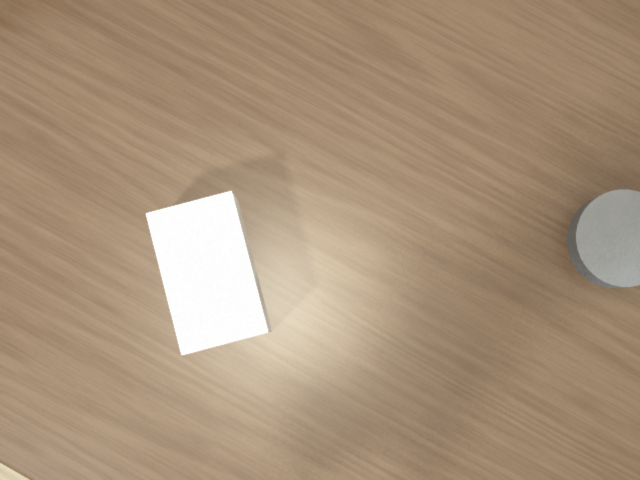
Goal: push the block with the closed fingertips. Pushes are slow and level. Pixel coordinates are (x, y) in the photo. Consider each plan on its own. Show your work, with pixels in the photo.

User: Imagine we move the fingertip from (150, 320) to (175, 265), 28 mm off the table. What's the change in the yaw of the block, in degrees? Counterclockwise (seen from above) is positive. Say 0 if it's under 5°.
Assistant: Center of mass: (211, 274)
Looking along the push, its line passes 22 mm left of the center of mass.
Pushing on the left turns it clockwise.
Answer: -12

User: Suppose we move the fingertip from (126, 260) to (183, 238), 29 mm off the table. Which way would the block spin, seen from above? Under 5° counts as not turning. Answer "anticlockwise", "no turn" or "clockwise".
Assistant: Center of mass: (211, 274)
Looking along the push, its line passes 26 mm left of the center of mass.
Pushing on the left turns it clockwise.
Answer: clockwise
